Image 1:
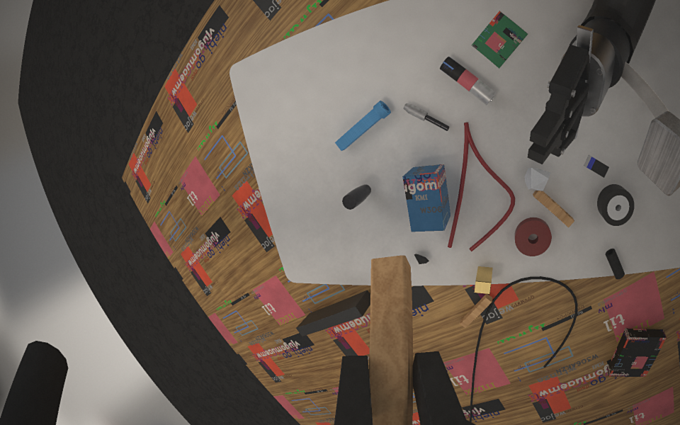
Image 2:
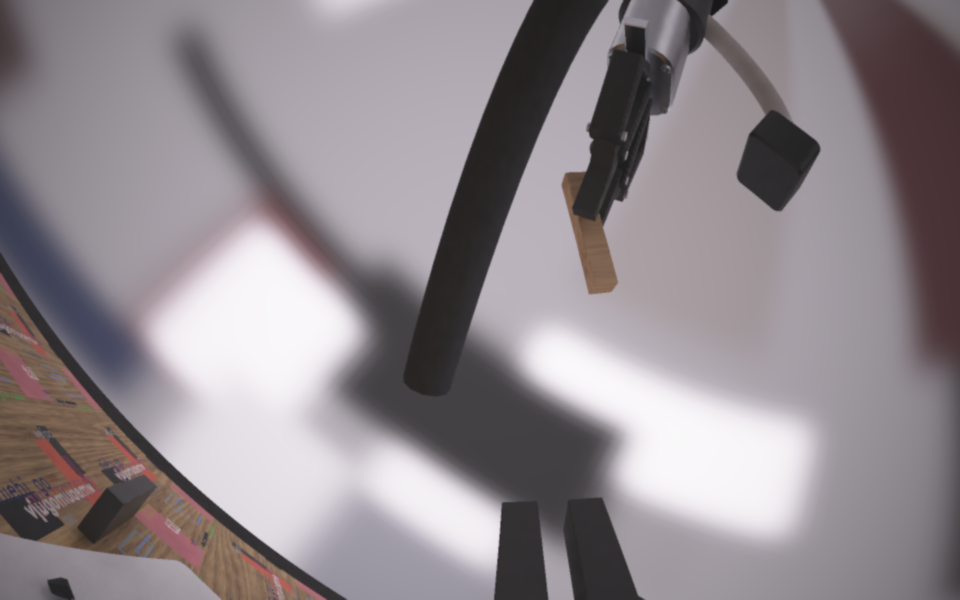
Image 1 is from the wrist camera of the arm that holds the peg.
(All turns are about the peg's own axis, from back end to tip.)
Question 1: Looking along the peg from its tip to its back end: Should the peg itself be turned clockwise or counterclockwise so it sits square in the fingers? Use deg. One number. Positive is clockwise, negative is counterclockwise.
-20.1
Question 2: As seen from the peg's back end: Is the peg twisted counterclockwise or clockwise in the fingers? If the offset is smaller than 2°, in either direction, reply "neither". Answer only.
counterclockwise
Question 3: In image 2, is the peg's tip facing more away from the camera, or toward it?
toward
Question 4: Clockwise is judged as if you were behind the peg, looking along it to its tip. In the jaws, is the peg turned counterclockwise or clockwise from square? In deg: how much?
counterclockwise, 20.1°
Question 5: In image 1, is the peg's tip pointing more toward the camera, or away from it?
away
